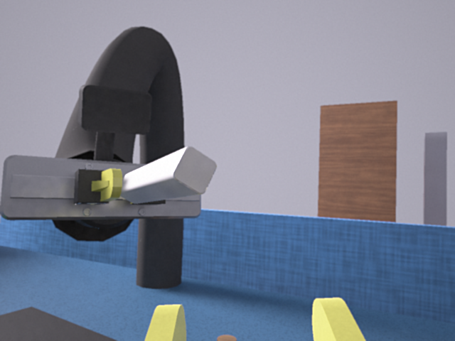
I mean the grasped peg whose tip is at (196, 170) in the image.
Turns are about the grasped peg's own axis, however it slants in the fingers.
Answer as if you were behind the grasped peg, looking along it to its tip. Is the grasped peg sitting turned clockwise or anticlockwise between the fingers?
anticlockwise
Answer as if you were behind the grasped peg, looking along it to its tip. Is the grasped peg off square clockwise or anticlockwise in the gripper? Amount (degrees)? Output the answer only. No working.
anticlockwise, 27 deg
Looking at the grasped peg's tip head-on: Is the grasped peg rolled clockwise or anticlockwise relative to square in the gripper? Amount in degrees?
clockwise, 27 deg
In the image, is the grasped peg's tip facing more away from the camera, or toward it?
toward
